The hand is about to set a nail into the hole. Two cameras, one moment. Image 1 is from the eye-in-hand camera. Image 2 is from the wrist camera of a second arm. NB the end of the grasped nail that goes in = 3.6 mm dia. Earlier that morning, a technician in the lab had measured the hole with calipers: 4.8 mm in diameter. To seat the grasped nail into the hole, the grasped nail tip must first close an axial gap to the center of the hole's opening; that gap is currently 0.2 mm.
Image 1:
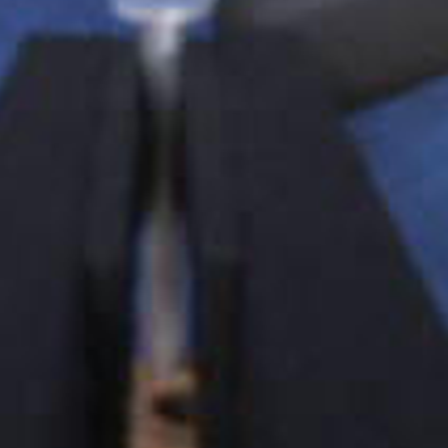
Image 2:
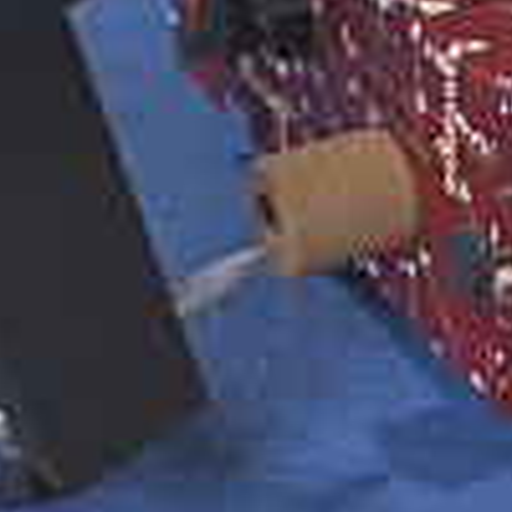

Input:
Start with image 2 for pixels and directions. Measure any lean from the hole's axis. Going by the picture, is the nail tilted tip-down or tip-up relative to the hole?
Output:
tip-up
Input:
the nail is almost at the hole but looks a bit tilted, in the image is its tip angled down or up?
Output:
its tip is angled up.
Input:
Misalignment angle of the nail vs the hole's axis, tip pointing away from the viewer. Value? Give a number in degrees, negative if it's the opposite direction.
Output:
0.6
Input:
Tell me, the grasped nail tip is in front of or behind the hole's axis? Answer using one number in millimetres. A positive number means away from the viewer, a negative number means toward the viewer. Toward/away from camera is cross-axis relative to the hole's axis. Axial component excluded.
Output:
-0.4
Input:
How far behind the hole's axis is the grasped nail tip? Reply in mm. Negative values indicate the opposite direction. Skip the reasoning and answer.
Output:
-0.4
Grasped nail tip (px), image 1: (163, 382)
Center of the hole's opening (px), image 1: (181, 399)
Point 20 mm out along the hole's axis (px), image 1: (229, 238)
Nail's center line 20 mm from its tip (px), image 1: (163, 185)
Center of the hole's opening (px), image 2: (268, 222)
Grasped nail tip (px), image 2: (274, 244)
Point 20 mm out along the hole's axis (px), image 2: (78, 278)
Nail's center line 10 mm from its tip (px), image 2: (192, 298)
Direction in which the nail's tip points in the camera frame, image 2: [0.78, -0.54, 0.30]
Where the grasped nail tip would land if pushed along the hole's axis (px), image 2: (276, 244)
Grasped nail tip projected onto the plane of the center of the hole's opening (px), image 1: (162, 383)
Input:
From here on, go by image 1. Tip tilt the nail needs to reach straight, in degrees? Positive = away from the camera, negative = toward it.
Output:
+10.9°
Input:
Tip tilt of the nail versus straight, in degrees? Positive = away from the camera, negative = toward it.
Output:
-10.9°
